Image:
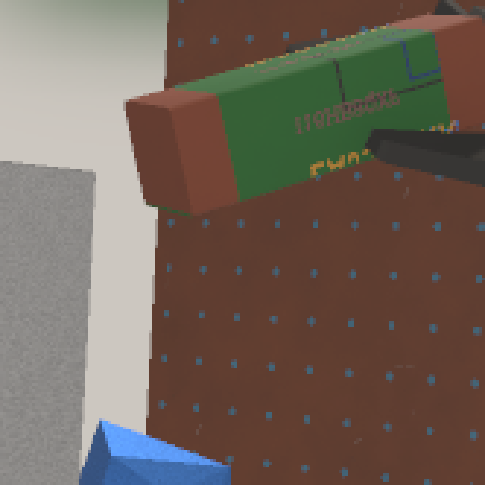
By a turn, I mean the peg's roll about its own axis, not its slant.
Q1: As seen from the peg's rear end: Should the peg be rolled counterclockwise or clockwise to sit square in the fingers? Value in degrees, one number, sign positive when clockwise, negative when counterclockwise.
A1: -28.8
